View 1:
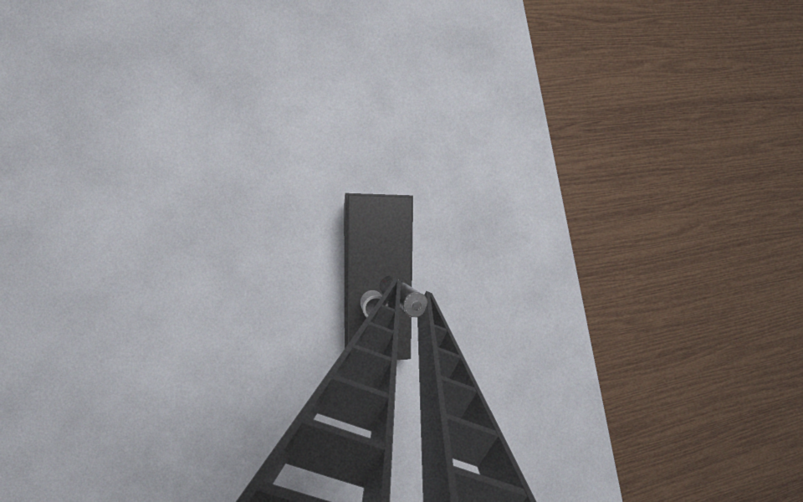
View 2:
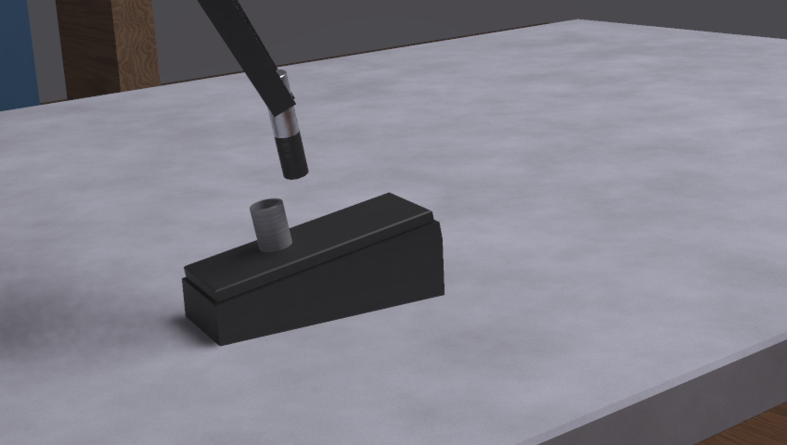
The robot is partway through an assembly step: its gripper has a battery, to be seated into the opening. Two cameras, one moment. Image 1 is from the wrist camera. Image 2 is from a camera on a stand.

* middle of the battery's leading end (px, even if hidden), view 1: (389, 285)
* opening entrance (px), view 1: (375, 308)
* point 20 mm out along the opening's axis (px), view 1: (380, 316)
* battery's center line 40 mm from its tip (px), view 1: (412, 302)
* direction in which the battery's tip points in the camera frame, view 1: [-0.28, -0.12, 0.95]
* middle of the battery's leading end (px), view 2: (296, 174)
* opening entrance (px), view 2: (265, 203)
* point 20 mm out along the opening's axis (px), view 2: (255, 158)
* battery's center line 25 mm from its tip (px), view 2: (283, 118)
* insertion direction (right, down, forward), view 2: [0.19, 0.92, 0.34]
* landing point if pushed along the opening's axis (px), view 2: (301, 196)
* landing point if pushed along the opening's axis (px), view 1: (386, 283)
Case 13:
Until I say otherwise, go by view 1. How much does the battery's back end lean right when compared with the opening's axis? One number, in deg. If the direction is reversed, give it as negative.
6
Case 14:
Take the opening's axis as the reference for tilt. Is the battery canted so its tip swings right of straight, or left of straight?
Left
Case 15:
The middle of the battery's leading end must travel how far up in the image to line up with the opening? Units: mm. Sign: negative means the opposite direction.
-14
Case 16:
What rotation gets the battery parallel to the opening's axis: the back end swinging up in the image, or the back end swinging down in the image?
up
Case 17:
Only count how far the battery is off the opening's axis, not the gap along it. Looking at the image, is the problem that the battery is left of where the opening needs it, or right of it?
It's right of it.
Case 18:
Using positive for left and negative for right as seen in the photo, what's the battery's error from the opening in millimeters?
-6 mm
